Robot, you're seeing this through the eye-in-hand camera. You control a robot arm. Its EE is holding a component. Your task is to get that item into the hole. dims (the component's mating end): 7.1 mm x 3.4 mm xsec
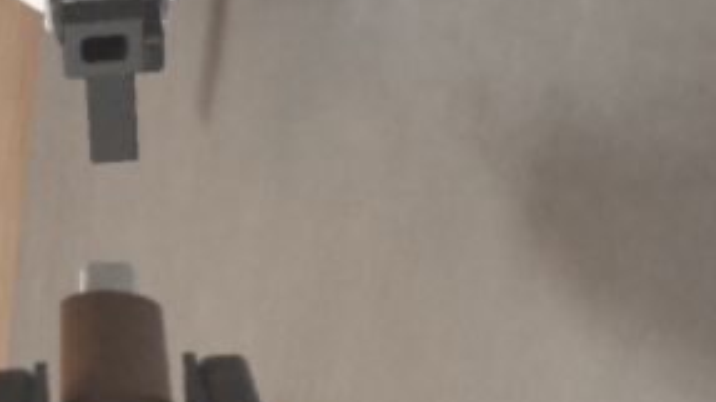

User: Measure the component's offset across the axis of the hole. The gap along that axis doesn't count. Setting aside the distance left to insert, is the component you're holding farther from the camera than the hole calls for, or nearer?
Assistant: Farther

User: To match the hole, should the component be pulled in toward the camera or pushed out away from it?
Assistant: Pulled in

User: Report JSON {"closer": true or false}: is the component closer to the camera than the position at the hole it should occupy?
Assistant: {"closer": false}

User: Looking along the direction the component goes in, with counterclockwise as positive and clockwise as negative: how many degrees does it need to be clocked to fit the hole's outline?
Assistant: 9°

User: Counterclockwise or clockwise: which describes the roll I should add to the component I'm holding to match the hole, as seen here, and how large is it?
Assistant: Counterclockwise, 9°.

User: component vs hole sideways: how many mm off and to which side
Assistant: 2 mm, left
